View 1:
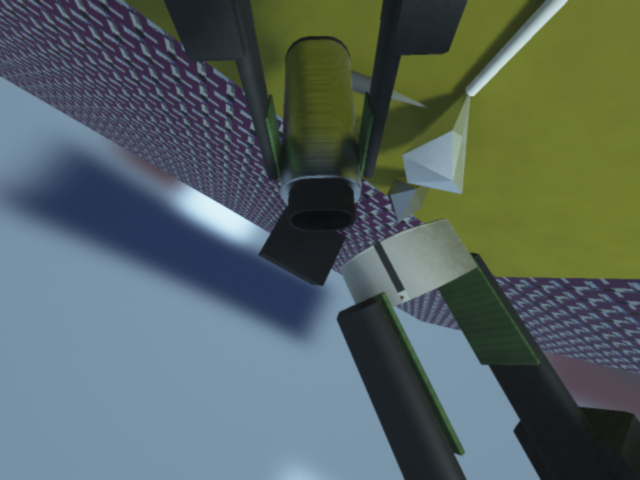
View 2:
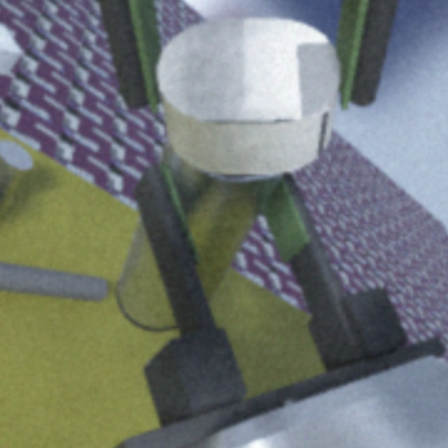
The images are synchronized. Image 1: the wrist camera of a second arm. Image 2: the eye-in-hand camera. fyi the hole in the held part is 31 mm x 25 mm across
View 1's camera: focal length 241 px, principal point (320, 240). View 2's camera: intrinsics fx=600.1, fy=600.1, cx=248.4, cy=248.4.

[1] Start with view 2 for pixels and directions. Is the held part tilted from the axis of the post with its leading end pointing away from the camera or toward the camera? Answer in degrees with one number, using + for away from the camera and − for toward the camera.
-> 13

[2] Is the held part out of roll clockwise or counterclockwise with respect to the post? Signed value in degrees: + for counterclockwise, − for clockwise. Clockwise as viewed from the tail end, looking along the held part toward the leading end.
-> -25

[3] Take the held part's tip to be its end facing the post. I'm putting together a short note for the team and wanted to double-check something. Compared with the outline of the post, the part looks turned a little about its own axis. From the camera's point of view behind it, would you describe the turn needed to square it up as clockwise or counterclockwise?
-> Counterclockwise

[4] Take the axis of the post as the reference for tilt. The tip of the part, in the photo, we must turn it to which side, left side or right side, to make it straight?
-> left

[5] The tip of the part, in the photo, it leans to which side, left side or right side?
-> right

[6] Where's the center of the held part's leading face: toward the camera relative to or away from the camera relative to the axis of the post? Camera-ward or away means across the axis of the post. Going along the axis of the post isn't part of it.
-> toward

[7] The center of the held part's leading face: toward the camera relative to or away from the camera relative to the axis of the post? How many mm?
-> 33.9 mm toward
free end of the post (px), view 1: (321, 221)
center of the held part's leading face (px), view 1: (392, 245)
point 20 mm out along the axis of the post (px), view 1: (322, 266)
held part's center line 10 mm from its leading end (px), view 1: (409, 276)
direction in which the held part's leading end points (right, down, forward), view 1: [-0.39, -0.87, 0.29]
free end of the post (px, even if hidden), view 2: (246, 107)
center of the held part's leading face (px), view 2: (249, 121)
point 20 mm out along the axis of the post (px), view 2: (273, 46)
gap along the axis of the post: 20.7 mm
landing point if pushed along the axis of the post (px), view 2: (219, 186)
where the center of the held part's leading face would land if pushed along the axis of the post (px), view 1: (384, 186)
